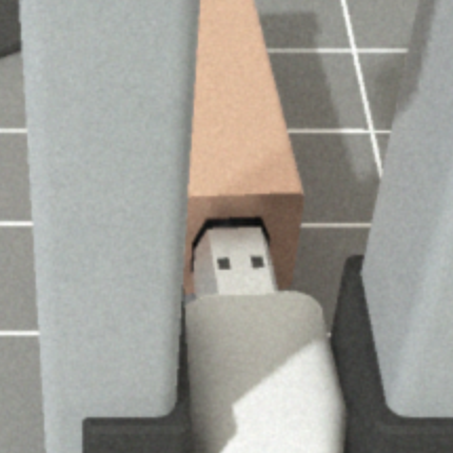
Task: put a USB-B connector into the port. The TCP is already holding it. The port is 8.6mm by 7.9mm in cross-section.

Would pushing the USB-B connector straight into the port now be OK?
Yes. It's lined up and straight, so slide it straight in.

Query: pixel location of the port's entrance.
(231, 245)

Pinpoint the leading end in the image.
(231, 252)

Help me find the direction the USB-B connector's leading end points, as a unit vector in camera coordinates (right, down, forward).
[-0.06, -0.75, 0.65]

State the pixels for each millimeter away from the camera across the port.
6.7

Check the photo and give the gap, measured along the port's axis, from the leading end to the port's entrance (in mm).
1.4 mm

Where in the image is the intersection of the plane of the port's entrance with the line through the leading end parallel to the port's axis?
(229, 243)
